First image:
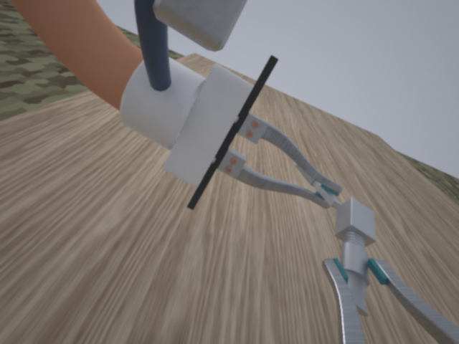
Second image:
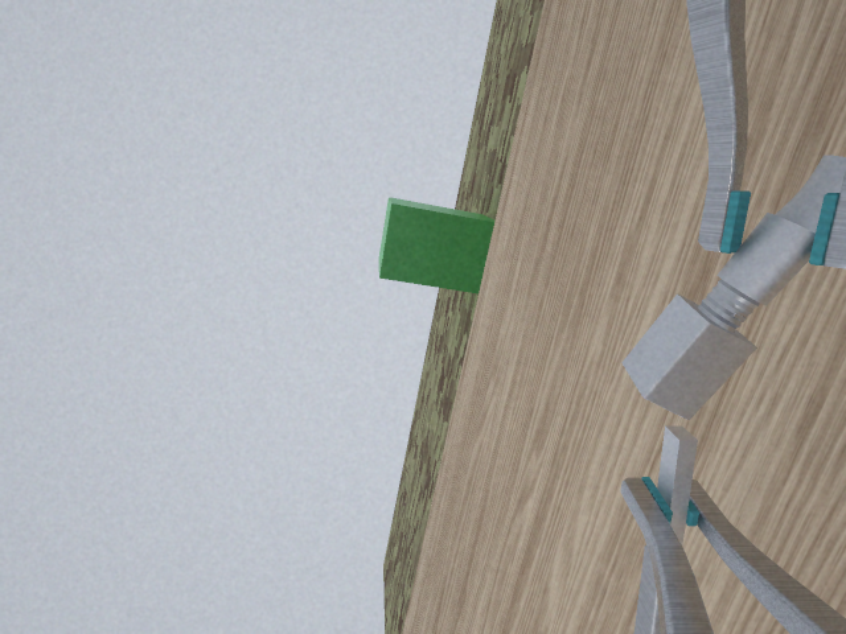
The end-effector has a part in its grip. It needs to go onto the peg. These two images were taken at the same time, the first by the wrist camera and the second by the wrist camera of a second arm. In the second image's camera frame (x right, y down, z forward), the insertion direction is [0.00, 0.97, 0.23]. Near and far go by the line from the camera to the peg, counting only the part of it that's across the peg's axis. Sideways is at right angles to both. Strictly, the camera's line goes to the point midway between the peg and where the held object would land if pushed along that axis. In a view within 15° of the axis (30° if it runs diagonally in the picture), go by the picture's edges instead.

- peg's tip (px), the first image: [336, 205]
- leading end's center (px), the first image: [354, 210]
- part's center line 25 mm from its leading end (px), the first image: [354, 238]
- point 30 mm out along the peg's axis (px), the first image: [357, 229]
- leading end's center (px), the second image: [653, 390]
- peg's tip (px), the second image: [681, 432]
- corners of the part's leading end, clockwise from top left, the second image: [620, 361], [663, 383], [690, 421], [642, 398]
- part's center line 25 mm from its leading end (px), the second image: [715, 319]
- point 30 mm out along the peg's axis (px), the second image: [695, 326]
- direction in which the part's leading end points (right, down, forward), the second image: [-0.45, 0.80, 0.40]
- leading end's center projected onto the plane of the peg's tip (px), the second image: [649, 422]
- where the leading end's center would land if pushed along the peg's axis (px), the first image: [348, 203]
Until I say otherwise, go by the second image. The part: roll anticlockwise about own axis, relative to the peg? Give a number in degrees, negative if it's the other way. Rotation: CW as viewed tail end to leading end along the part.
-1
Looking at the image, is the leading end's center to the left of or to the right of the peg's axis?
left
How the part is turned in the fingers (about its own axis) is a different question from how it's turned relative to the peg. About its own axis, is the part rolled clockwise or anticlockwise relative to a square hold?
clockwise
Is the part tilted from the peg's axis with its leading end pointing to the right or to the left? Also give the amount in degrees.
29° left
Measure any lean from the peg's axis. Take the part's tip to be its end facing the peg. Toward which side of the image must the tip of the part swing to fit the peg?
Right
